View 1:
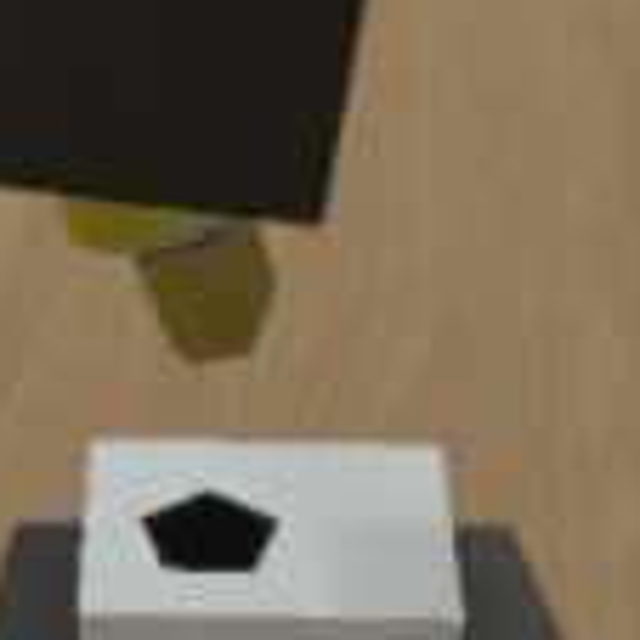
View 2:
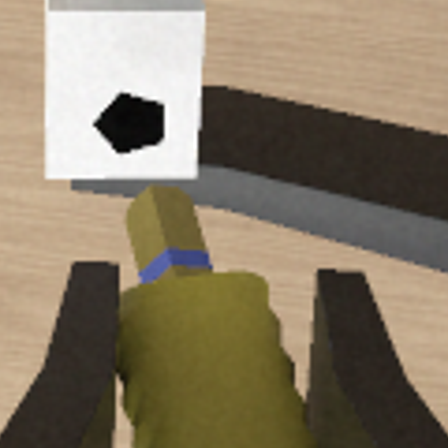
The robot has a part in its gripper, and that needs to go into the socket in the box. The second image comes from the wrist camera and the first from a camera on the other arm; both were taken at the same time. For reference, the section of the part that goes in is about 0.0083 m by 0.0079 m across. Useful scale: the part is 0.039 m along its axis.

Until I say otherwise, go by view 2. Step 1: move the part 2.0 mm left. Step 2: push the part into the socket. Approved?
Not yet. Tilt the part's tail end 7° left and 17° closer to the camera, pivoting on its tip. Then make that move, and push it straight in.
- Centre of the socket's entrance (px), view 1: (209, 533)
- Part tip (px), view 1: (222, 332)
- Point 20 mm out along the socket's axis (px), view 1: (214, 284)
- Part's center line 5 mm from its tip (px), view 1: (202, 275)
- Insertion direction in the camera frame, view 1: [0.00, 0.87, 0.49]
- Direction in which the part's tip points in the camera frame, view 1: [0.28, 0.75, 0.60]
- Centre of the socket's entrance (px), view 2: (131, 123)
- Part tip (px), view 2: (156, 200)
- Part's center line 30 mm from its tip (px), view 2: (216, 417)
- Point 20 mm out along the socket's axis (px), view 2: (141, 216)
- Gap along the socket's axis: 17.6 mm
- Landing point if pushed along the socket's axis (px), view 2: (146, 119)
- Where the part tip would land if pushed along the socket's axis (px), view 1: (218, 551)
